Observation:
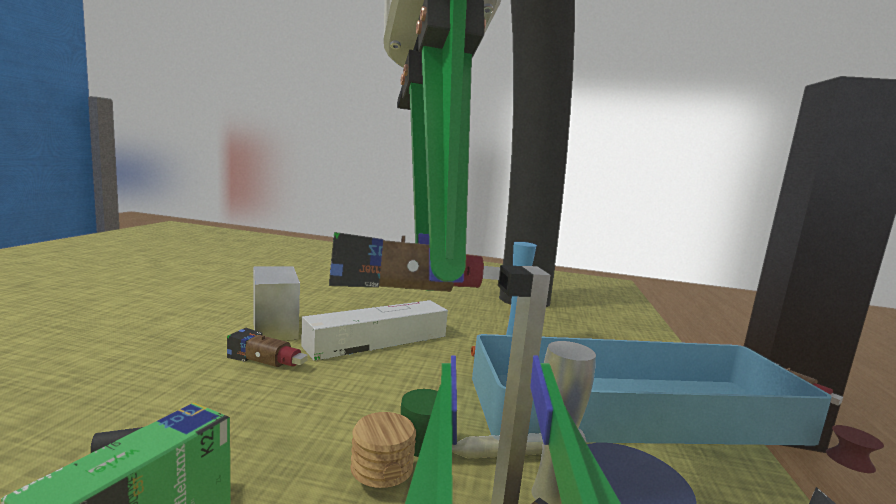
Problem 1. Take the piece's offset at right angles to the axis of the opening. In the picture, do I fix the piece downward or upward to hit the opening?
Fix it downward in the picture.

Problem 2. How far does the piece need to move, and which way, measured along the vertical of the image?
3 mm toward the bottom

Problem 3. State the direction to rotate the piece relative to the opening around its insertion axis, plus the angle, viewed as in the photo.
clockwise, 14°

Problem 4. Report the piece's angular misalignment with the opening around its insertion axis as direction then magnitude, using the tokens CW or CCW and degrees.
CCW 14

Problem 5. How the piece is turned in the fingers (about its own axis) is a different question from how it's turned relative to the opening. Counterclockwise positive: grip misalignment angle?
-12°

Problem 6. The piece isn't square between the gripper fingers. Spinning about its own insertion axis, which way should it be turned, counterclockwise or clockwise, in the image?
counterclockwise

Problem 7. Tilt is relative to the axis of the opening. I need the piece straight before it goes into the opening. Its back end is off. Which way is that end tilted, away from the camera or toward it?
Toward the camera.

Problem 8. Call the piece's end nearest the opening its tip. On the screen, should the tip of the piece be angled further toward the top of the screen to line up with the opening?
Yes

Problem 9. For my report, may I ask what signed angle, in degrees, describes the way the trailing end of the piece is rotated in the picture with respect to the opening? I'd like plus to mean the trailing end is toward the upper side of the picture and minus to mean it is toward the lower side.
+3°
